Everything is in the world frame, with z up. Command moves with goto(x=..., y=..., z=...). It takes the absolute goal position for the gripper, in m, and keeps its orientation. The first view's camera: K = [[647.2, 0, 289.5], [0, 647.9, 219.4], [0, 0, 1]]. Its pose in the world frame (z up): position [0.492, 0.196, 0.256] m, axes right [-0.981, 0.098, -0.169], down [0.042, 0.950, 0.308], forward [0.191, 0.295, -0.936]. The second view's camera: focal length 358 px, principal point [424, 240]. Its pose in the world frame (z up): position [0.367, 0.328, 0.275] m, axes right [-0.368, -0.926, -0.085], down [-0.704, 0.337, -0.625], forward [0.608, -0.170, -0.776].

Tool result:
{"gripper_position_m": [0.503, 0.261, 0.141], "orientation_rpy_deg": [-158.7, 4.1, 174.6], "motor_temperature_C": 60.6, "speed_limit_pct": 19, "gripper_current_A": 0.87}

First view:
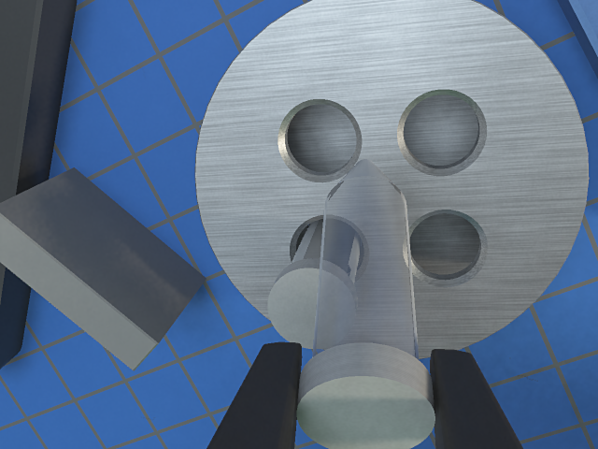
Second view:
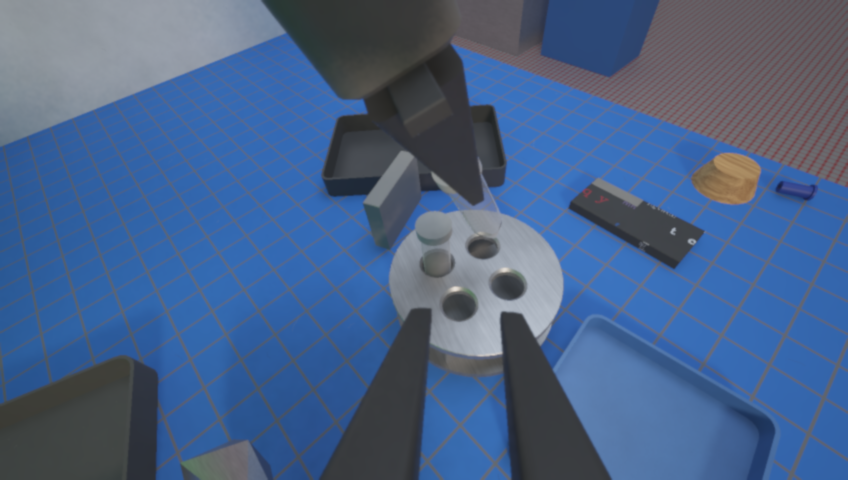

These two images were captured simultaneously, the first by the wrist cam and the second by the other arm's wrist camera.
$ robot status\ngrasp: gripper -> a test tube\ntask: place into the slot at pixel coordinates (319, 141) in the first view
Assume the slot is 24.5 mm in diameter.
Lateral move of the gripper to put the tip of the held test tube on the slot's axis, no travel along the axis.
goto(x=0.520, y=0.259, z=0.141)

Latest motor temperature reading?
60.6 C

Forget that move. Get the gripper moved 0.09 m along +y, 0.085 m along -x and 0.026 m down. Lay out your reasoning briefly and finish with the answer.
Now at [0.503, 0.261, 0.141]
Move by [-0.085, 0.090, -0.026]
x: 0.503 - 0.085 = 0.418
y: 0.261 + 0.090 = 0.351
z: 0.141 - 0.026 = 0.115
Answer: goto(x=0.418, y=0.351, z=0.115)
